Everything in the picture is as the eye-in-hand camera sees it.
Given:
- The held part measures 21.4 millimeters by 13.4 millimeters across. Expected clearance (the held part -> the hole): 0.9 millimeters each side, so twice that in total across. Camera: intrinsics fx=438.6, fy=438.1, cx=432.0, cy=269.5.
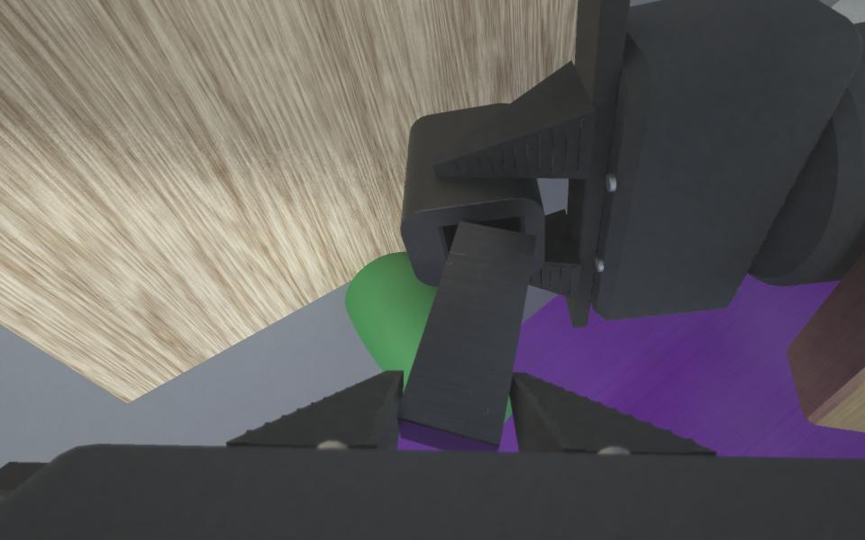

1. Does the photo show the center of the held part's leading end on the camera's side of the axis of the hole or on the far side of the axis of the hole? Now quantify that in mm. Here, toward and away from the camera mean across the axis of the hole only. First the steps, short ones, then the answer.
Tip at (495, 243), hole at (483, 242)
Gap along the axis ≈ 6.6 mm
Pushed straight in, it lands at (493, 227)
Its miss has a component of 13.3 px towards the camera
Scale that way ≈ 2.35 px/mm
Offset = 13.3 / 2.35 = 5.7 mm
Final answer: 5.7 mm to the camera's side

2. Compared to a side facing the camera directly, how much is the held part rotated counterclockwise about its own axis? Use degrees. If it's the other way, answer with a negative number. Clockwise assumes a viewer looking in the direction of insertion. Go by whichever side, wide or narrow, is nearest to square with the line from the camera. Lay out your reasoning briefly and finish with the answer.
Across its tip, its midline runs from (458, 236) to (532, 250)
Square to the camera, that would run from (459, 234) to (532, 252)
So it's rolled about 3° counterclockwise
Final answer: +3

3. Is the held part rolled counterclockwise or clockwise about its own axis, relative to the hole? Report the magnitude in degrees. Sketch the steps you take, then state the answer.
Across its tip, its midline runs from (458, 236) to (532, 250)
Matched to the hole, that would run from (459, 241) to (533, 246)
So it's rolled about 11° clockwise
Final answer: 11 degrees clockwise

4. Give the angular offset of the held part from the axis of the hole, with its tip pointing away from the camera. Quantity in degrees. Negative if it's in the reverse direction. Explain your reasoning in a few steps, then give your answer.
If it were straight, the held part would be seen about 46° from end-on
It's seen about 48° from end-on
Its back end leans 48 - 46 = 2° away from the camera, so its tip points towards the camera
Final answer: -2

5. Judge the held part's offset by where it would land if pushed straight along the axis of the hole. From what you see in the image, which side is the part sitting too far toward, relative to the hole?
The right

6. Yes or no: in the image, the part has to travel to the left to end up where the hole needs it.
Yes
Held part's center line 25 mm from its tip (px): (477, 315)
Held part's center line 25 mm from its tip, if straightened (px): (502, 315)
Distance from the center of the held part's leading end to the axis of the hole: 6.6 mm
